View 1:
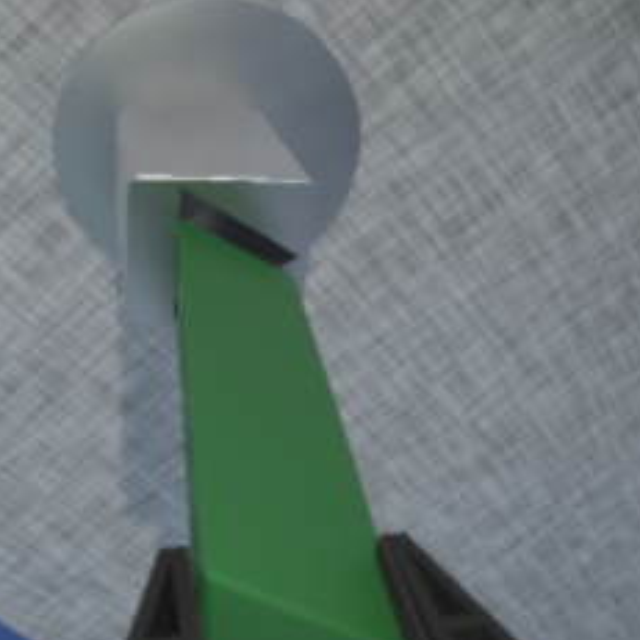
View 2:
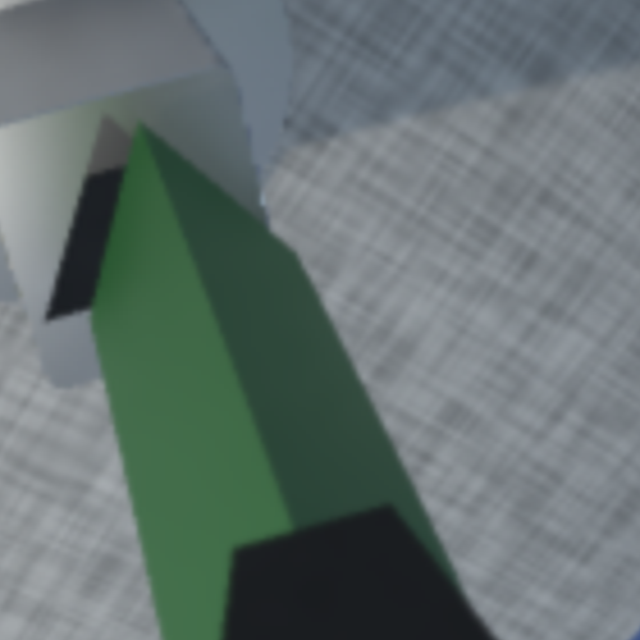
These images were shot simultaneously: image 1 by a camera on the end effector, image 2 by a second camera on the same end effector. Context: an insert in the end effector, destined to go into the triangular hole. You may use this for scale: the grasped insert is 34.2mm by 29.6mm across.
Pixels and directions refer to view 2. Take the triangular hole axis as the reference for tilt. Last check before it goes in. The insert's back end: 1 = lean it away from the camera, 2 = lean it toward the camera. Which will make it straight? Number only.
2

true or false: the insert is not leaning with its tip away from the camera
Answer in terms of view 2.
true

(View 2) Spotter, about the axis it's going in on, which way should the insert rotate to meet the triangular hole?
Clockwise

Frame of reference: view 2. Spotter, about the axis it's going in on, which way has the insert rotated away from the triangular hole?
Counterclockwise
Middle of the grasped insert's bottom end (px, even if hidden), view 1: [215, 276]
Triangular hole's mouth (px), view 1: [218, 254]
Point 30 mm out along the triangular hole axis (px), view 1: [236, 305]
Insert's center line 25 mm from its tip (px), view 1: [222, 319]
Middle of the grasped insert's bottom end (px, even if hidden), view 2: [174, 229]
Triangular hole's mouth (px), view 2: [137, 233]
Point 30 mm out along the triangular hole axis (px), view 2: [163, 311]
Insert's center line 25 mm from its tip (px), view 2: [201, 301]
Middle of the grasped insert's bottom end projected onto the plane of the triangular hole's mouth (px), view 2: [173, 227]
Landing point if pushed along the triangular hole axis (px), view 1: [215, 274]
